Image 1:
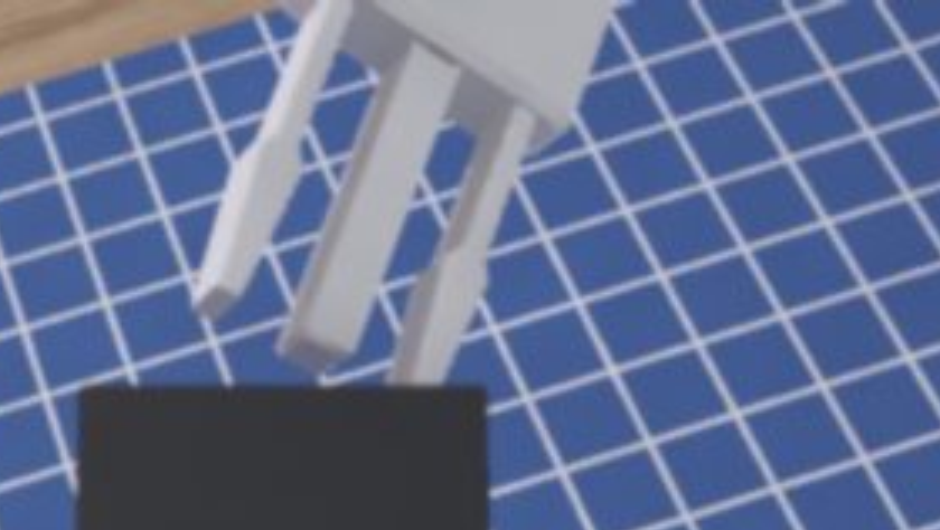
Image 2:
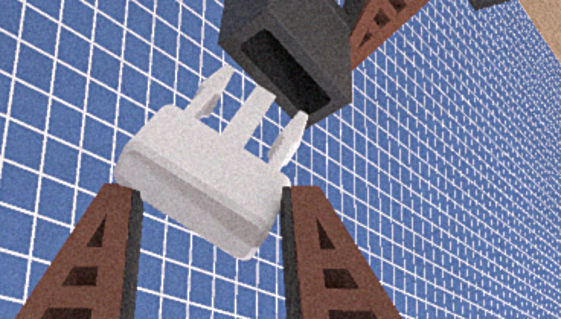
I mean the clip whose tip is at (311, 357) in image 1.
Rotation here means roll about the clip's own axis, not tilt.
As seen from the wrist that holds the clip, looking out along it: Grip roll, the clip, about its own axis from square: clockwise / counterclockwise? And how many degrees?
26.0° clockwise
